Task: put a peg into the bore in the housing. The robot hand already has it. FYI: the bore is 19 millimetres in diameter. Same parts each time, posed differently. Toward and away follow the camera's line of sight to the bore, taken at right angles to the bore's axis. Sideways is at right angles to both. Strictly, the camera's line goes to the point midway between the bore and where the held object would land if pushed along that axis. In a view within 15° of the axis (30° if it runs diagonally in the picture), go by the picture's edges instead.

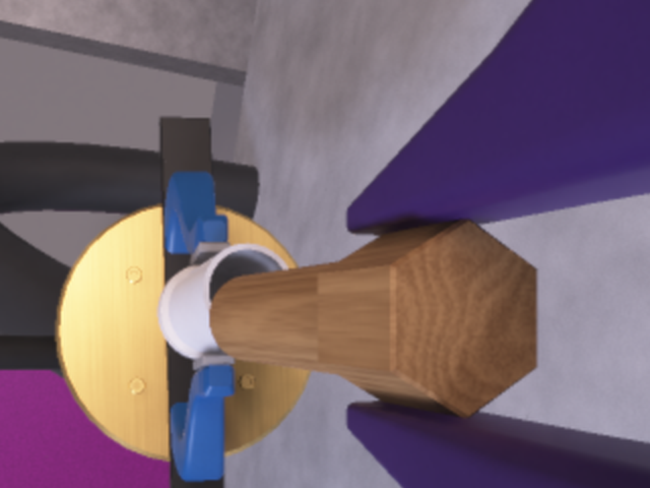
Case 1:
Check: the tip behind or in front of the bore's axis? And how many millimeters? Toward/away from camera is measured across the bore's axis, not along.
4 mm in front
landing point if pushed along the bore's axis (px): x=241, y=319
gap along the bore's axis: 3 mm

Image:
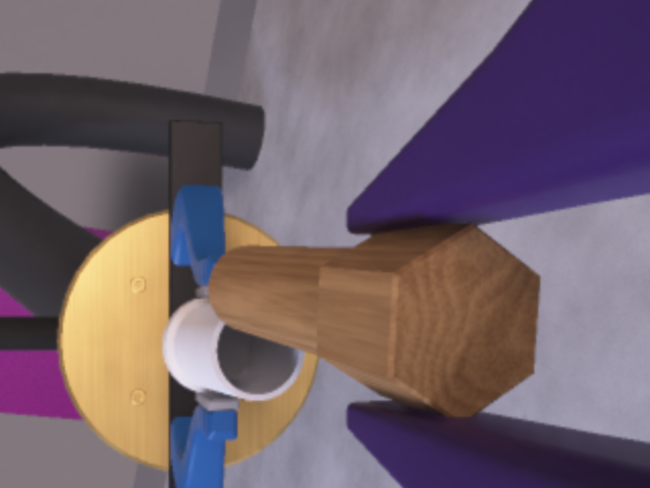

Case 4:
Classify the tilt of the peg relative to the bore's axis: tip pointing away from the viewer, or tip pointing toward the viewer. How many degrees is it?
0 degrees

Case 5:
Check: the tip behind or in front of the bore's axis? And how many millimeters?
3 mm in front
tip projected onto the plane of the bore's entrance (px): x=243, y=287
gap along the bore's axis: 1 mm

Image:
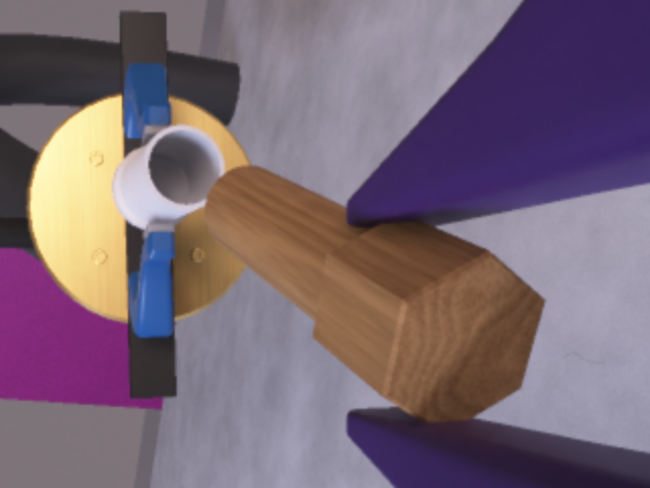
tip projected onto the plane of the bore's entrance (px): x=187, y=228
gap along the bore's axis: 40 mm

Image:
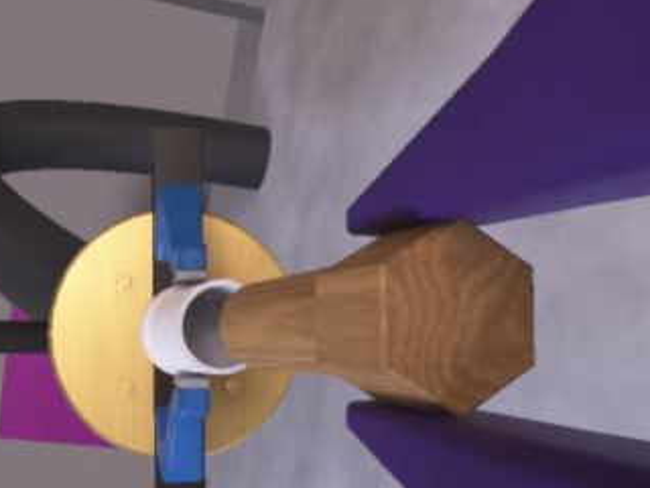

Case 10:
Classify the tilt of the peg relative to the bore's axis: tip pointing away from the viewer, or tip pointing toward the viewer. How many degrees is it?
1 degree away

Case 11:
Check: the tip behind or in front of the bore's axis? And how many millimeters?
4 mm behind
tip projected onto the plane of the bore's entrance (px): x=237, y=326
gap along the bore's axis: 14 mm

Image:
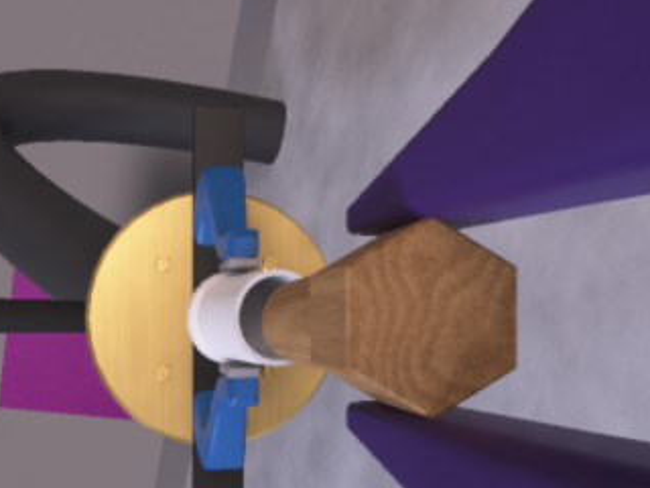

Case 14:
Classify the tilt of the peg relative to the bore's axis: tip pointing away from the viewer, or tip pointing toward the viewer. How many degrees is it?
11 degrees away

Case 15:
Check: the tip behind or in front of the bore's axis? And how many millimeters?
2 mm behind
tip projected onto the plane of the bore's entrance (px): x=287, y=321
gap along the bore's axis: 7 mm

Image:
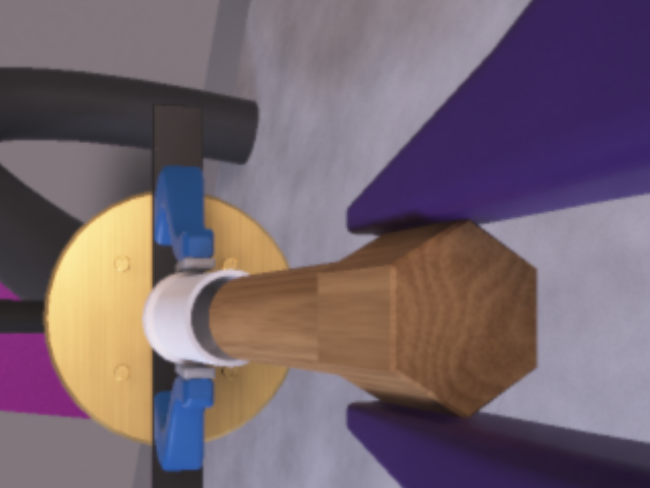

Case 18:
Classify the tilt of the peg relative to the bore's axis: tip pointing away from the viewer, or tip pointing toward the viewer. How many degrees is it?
0 degrees

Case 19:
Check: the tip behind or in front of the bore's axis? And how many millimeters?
0 mm
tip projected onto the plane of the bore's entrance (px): x=231, y=318
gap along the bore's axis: 9 mm

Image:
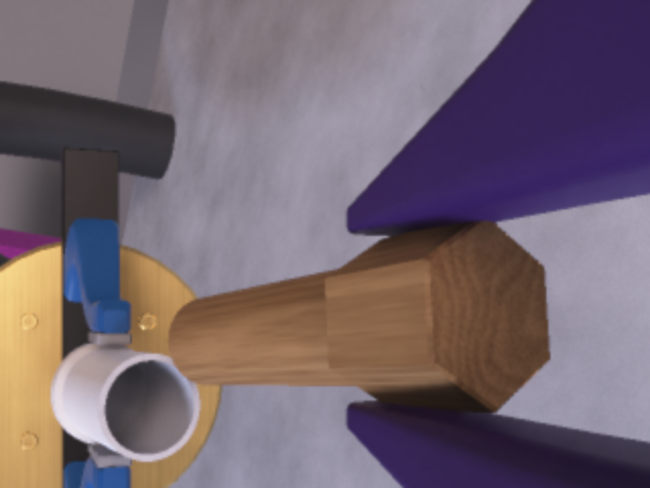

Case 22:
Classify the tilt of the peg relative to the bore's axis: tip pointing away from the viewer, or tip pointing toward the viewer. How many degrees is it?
3 degrees toward

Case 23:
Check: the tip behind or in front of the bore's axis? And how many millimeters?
8 mm behind
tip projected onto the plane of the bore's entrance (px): x=200, y=341
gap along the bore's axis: 2 mm

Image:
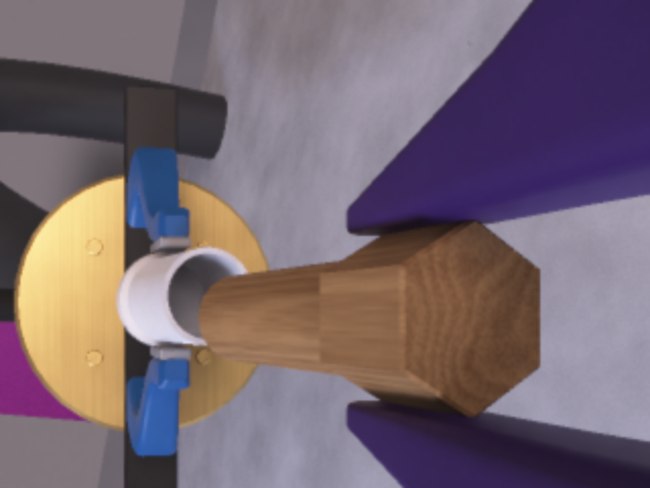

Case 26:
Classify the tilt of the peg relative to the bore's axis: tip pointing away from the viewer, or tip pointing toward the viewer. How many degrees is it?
0 degrees

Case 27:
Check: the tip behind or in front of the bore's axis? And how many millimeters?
2 mm behind
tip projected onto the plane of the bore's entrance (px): x=219, y=318
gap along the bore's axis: 9 mm
